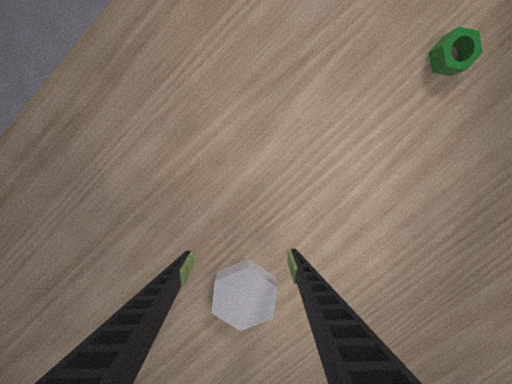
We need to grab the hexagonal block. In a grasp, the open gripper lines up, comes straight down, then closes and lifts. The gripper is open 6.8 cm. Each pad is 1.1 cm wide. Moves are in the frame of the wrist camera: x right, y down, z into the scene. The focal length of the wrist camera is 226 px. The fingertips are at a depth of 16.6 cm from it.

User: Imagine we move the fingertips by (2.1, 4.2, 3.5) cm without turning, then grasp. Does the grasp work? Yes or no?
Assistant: No
